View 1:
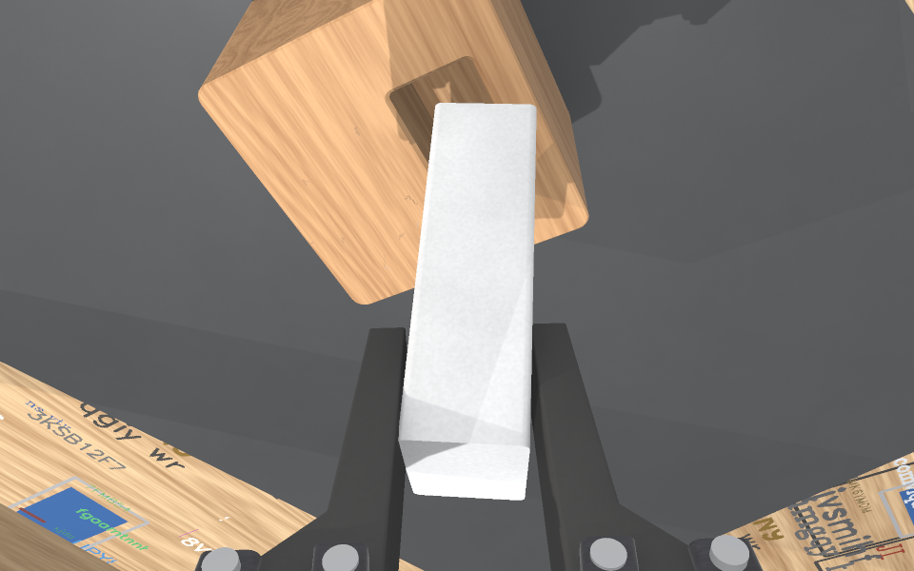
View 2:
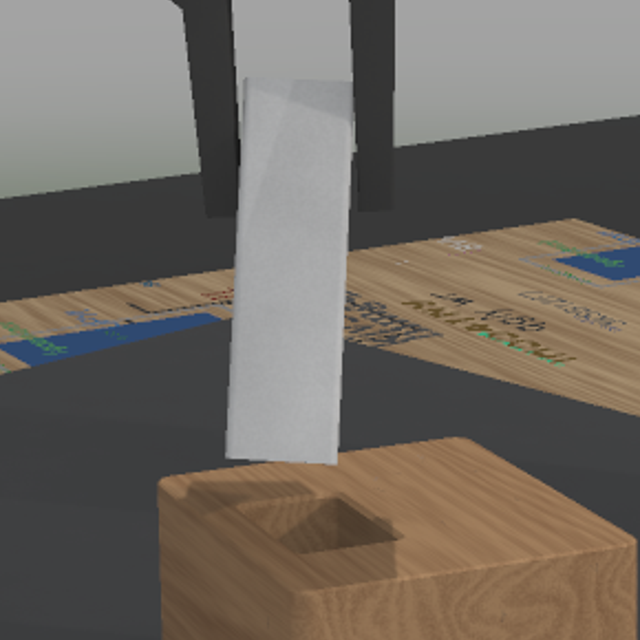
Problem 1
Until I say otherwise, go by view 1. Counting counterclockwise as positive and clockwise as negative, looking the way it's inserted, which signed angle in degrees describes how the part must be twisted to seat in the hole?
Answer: 24°

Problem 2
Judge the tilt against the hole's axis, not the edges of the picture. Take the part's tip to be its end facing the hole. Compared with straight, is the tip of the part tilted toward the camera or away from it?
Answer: The tip is tilted 18° toward the camera.

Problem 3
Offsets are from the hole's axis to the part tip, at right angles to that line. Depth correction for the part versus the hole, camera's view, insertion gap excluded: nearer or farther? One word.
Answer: farther

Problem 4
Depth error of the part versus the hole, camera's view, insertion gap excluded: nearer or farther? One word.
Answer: nearer

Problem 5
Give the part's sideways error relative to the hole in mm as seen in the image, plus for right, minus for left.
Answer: +6.8 mm

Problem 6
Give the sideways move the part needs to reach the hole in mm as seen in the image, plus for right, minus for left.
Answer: -6.8 mm

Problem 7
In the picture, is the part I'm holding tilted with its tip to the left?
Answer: No
